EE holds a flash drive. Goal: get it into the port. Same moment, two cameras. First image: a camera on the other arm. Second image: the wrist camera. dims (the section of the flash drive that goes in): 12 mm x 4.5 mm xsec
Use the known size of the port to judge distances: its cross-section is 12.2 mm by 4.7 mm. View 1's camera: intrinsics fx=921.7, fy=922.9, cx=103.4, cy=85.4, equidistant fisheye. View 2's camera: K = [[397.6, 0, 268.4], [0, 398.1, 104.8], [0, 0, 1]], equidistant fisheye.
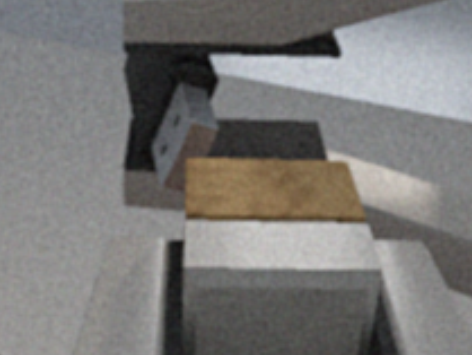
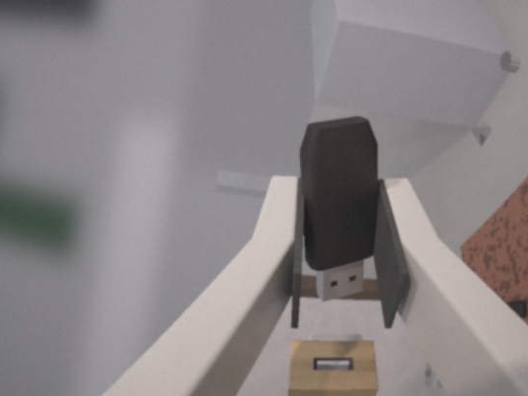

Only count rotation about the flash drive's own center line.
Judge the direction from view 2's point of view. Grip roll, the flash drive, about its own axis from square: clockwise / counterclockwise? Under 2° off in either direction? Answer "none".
counterclockwise

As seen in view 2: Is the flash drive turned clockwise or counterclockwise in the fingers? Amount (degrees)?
counterclockwise, 20.2°
